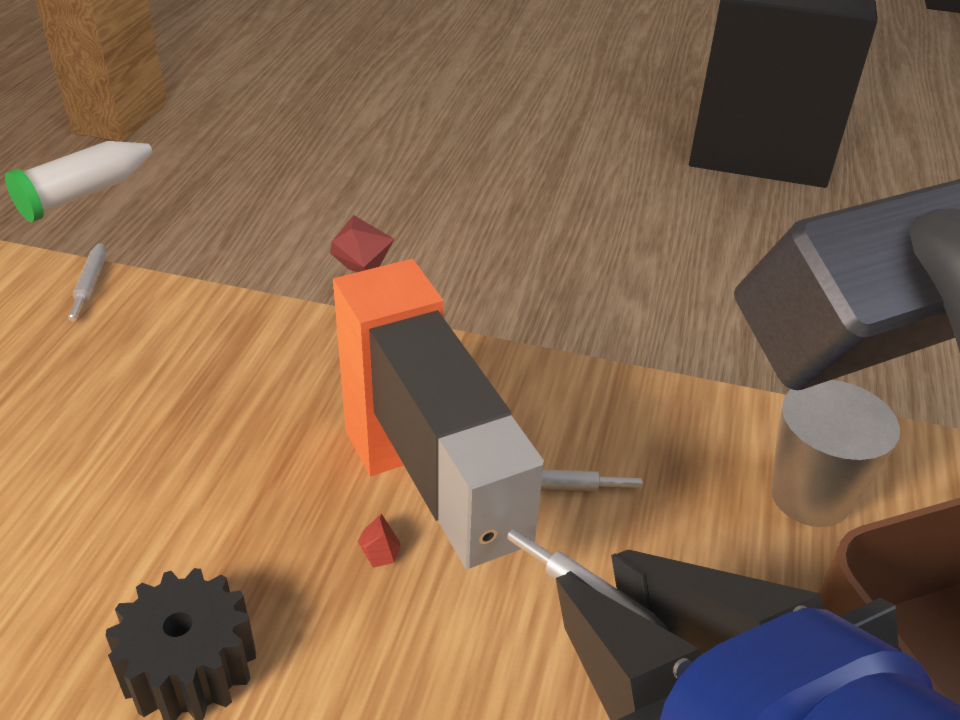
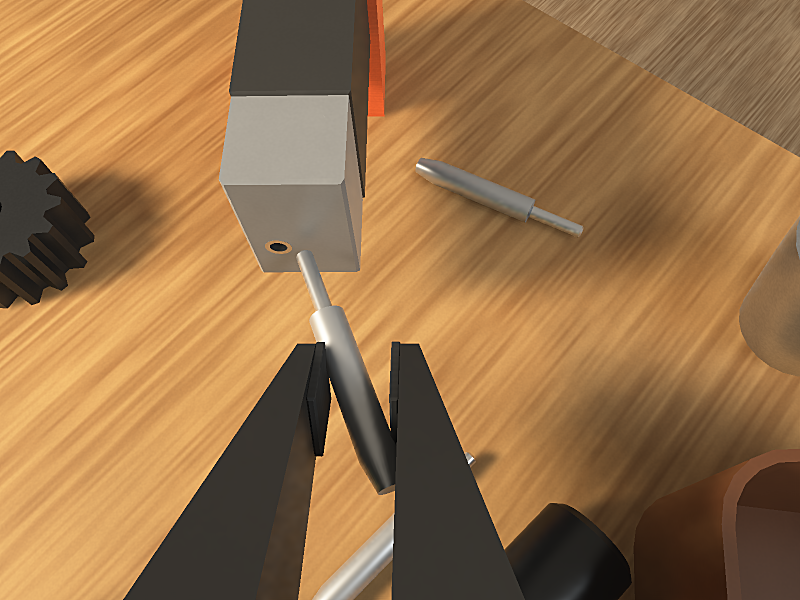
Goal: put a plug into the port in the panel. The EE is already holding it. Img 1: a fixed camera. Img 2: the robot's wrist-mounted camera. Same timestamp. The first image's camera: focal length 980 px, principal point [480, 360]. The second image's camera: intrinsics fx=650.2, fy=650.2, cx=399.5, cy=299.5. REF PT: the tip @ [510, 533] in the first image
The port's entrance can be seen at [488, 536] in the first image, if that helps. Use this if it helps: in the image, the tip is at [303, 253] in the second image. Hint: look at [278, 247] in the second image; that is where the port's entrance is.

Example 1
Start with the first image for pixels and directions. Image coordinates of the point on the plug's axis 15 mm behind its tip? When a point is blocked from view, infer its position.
[546, 557]
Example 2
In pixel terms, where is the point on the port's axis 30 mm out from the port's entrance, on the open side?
[532, 608]
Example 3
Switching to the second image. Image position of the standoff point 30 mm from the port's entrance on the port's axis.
[267, 365]
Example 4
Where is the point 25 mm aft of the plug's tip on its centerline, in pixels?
[336, 342]
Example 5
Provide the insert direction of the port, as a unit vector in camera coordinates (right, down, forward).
[0.01, -0.91, 0.42]
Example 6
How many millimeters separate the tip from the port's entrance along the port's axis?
2.6 mm
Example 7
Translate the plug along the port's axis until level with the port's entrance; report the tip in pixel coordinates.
[304, 244]
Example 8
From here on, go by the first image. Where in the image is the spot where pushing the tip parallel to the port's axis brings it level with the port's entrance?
[506, 527]
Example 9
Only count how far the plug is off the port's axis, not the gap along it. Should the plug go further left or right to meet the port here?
left
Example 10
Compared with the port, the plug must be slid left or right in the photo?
Left
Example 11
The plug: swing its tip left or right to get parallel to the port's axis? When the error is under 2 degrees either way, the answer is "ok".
right
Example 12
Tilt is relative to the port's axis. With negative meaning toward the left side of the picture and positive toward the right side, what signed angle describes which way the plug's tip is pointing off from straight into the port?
-21°
